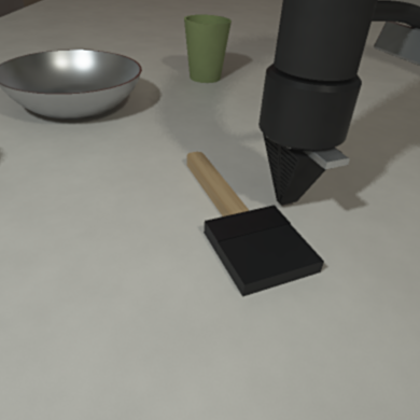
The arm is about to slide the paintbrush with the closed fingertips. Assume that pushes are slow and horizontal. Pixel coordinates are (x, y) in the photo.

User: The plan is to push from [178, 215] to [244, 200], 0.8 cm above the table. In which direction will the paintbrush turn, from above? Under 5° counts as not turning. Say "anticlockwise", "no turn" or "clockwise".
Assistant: clockwise
